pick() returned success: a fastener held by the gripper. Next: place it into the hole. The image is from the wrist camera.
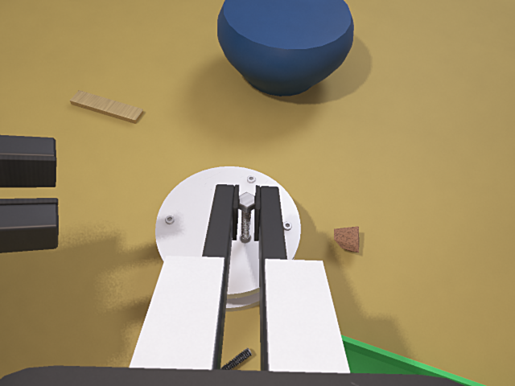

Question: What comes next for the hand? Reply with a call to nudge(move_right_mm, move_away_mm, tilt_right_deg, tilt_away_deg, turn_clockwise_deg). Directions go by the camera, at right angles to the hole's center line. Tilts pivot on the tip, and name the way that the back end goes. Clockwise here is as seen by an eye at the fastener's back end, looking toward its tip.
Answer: nudge(0.0, 0.0, 0, 1, 0)
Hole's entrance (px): (245, 237)
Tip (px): (245, 235)
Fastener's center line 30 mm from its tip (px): (246, 208)
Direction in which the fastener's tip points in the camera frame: [-0.05, 0.53, 0.84]
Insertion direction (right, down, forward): [-0.05, 0.55, 0.83]
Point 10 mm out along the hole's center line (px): (245, 229)
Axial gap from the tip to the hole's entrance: 3.0 mm
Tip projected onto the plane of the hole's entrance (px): (245, 237)
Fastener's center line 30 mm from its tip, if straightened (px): (246, 206)
